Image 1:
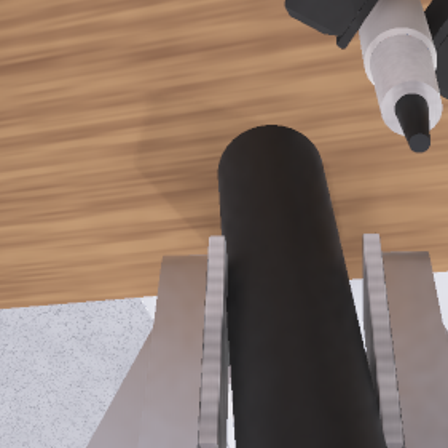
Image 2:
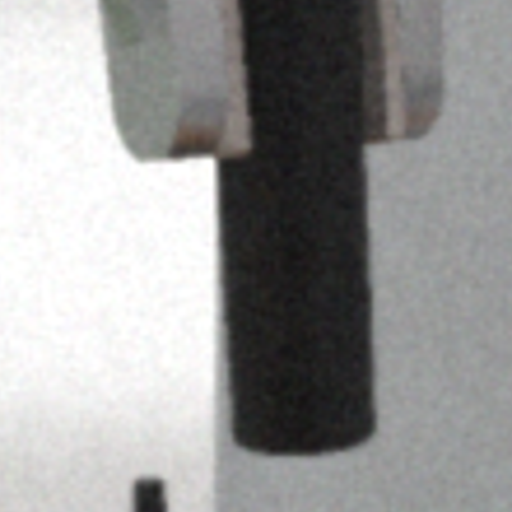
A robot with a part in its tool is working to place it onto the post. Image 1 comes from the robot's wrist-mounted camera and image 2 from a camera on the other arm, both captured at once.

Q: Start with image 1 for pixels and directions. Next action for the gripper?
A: Swing the part's tail end 4° left, pivoting on its leading end. Shift the part 15.7 mm right and 1.3 mm toward the camera. Then slide it straight on.
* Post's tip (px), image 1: (419, 143)
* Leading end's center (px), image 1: (270, 171)
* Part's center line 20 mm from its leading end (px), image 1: (284, 269)
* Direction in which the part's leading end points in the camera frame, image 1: [0.02, -0.36, 0.93]
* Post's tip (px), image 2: (149, 481)
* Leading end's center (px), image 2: (304, 436)
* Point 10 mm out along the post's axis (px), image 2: (146, 344)
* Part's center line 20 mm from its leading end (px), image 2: (290, 174)
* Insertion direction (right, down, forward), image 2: [0.01, 0.95, 0.32]
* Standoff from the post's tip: 0.5 mm
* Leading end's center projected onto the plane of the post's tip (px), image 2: (304, 442)
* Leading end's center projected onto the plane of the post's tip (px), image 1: (270, 169)
